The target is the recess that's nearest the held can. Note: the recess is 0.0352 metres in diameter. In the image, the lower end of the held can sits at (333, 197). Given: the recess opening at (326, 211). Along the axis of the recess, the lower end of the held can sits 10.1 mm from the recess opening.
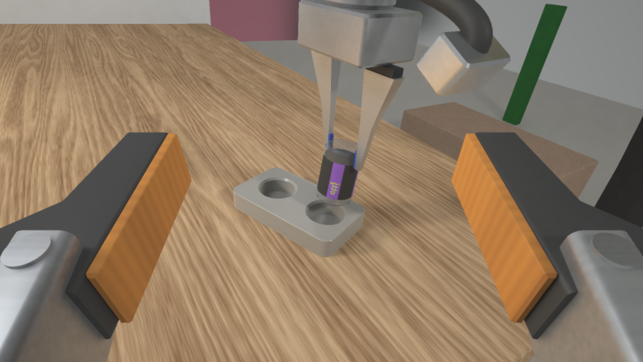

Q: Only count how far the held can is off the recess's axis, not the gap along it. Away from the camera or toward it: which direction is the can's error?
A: Away from the camera.
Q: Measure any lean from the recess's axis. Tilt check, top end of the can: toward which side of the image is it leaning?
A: Right
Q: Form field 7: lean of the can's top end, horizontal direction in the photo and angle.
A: Right, 5°
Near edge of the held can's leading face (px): (332, 205)
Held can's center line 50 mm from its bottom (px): (344, 148)
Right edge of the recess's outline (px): (345, 213)
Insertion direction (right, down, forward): [-0.09, 0.85, 0.52]
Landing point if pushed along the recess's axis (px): (332, 206)
